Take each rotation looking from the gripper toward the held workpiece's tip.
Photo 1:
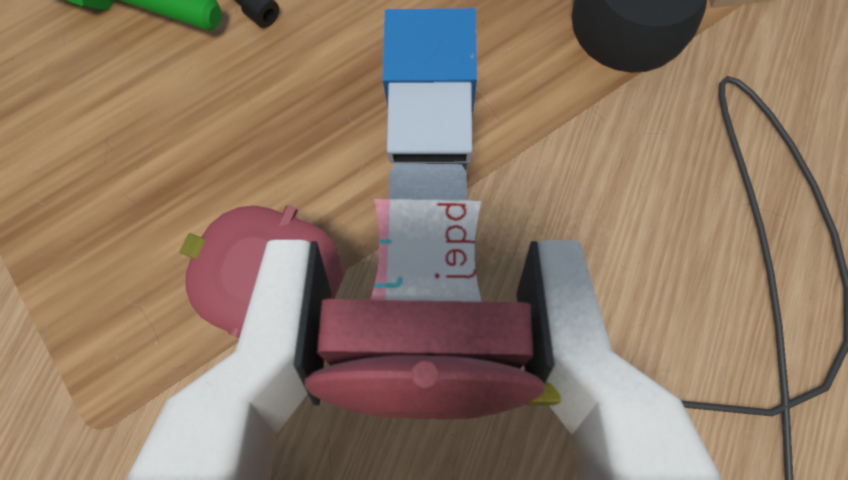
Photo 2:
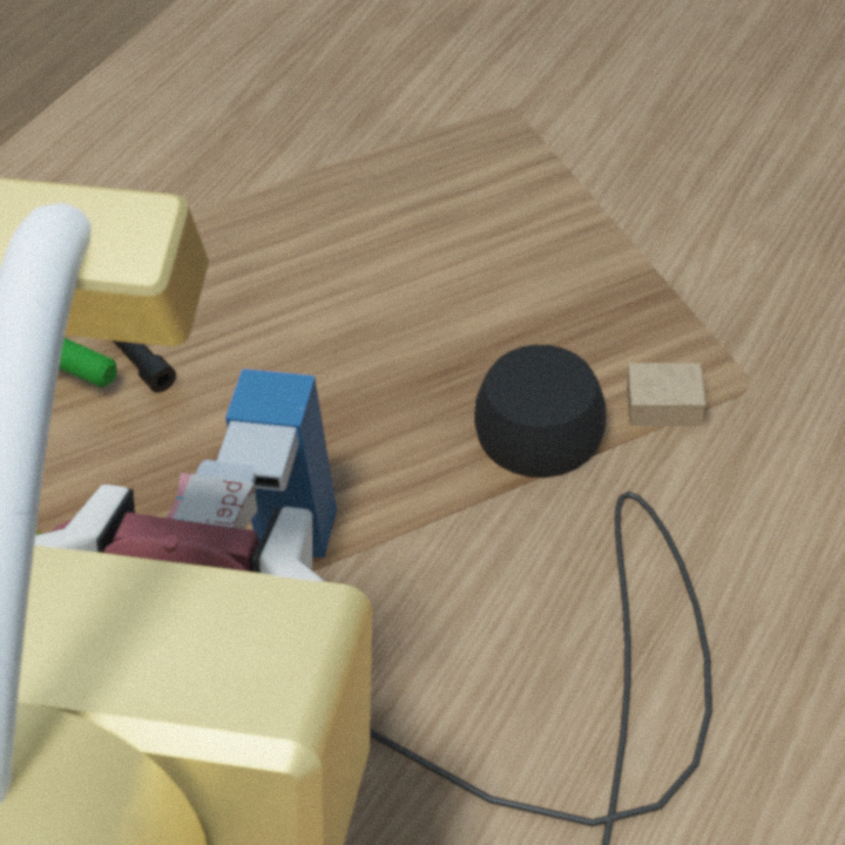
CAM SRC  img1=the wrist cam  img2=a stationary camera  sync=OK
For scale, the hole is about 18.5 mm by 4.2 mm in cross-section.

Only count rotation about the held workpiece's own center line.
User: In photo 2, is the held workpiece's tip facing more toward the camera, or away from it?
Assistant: away
